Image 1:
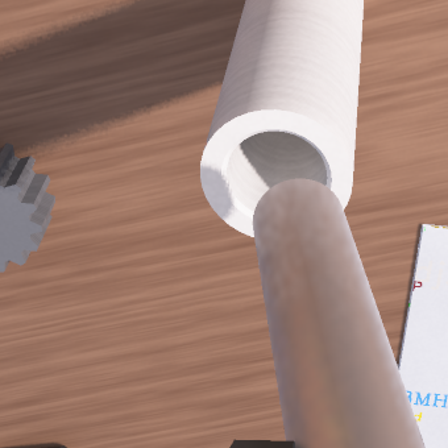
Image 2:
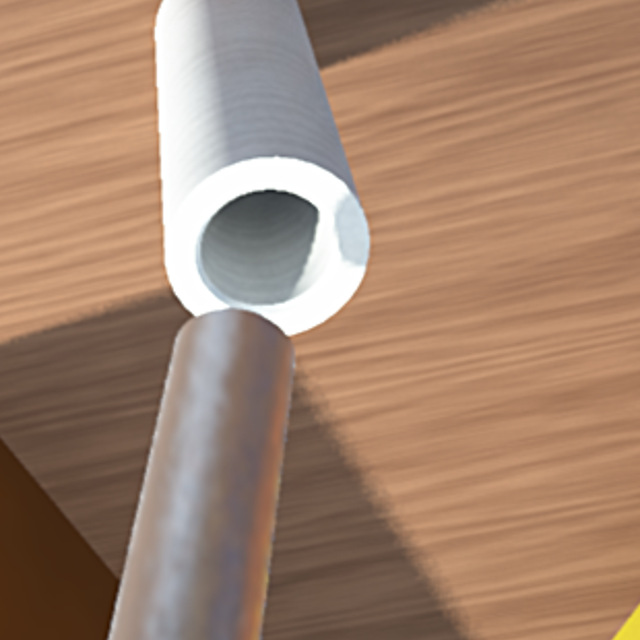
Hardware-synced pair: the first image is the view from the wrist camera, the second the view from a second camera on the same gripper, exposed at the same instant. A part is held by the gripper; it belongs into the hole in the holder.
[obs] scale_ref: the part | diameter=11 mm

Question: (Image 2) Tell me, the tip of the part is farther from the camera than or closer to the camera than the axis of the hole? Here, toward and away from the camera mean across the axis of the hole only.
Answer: farther
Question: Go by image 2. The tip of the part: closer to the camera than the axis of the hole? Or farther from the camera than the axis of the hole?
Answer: farther
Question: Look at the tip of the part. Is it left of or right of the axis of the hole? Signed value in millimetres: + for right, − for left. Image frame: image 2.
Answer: -4.1
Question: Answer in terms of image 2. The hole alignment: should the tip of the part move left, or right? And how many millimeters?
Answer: 4.1 mm right
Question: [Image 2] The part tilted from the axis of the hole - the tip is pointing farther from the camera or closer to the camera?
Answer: closer
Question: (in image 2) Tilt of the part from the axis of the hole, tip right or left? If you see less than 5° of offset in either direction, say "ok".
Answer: right
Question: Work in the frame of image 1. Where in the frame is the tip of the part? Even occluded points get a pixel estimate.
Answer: [297, 216]
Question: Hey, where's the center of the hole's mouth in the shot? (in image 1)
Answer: [276, 178]
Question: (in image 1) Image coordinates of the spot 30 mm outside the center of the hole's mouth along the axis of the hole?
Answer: [253, 318]
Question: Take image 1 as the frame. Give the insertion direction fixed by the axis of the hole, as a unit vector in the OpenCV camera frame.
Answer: [0.01, -0.59, 0.81]
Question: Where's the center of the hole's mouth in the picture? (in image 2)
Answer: [267, 251]
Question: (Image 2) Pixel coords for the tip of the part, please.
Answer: [236, 343]
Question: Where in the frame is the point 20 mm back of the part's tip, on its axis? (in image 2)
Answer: [207, 507]
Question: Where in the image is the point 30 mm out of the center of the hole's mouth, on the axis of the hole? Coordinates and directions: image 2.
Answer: [299, 433]
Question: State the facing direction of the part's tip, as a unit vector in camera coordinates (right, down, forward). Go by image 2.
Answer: [0.18, -0.69, 0.70]
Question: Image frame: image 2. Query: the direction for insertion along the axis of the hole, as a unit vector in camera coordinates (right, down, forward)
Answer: [0.01, -0.57, 0.82]
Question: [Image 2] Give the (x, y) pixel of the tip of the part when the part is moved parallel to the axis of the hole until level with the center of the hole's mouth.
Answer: [228, 273]
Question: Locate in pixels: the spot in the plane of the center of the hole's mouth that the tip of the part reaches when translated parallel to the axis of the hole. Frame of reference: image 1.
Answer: [304, 162]
